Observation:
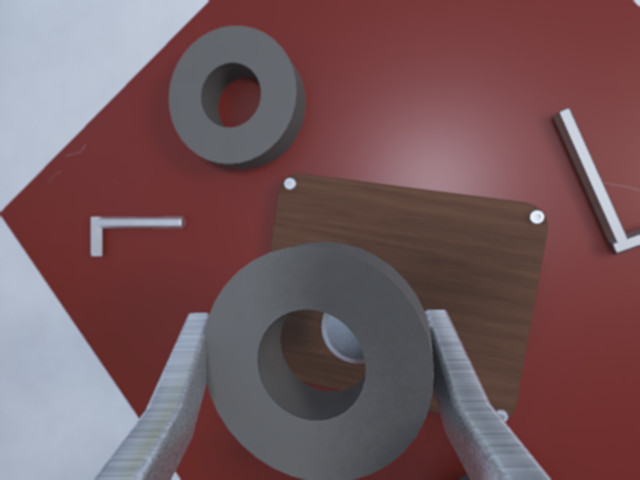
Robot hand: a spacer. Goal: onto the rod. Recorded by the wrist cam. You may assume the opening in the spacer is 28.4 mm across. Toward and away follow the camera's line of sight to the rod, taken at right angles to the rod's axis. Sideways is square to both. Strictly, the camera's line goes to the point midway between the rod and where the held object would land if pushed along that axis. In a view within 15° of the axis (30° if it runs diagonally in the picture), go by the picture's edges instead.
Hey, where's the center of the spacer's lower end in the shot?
[326, 344]
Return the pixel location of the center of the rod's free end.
[356, 329]
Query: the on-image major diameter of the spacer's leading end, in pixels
209 px
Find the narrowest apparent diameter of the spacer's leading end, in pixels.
192 px
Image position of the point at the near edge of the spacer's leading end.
[374, 255]
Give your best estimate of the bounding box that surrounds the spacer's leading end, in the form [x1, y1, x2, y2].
[232, 242, 432, 444]
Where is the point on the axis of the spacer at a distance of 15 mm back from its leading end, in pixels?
[311, 362]
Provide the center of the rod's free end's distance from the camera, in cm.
13.4 cm
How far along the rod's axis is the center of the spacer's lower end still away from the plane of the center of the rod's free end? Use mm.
15.4 mm
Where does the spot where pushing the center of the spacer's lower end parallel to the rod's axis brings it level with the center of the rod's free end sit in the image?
[334, 331]
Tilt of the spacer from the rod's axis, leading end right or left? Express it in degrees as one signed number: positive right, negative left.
2
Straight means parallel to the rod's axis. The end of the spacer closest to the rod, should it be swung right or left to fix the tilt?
It should be swung left.
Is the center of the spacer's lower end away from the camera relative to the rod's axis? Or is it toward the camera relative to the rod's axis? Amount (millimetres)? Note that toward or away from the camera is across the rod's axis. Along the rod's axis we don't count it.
Away, 4.1 mm
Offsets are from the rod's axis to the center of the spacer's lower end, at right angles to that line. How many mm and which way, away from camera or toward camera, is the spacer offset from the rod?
4.1 mm away from the camera.
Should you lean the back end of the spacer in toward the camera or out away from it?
toward
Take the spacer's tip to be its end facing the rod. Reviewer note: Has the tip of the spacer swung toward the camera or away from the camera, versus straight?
The tip has swung 3° toward the camera.
